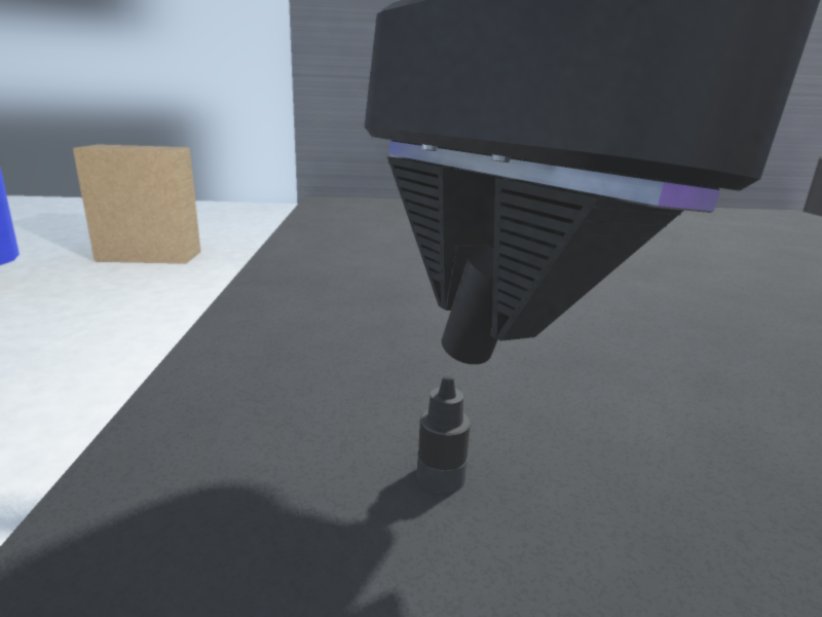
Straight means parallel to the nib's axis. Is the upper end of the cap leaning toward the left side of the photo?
No
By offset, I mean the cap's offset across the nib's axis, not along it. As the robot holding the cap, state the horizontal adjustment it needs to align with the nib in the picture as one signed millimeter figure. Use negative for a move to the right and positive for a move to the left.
+5.8 mm
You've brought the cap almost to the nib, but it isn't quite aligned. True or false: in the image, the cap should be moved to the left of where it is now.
True
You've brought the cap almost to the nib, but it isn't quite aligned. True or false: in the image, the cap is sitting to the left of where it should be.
False
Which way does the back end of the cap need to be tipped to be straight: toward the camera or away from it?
The back end needs to be tipped away from the camera.
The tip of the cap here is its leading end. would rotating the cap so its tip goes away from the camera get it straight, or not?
no
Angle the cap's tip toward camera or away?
toward
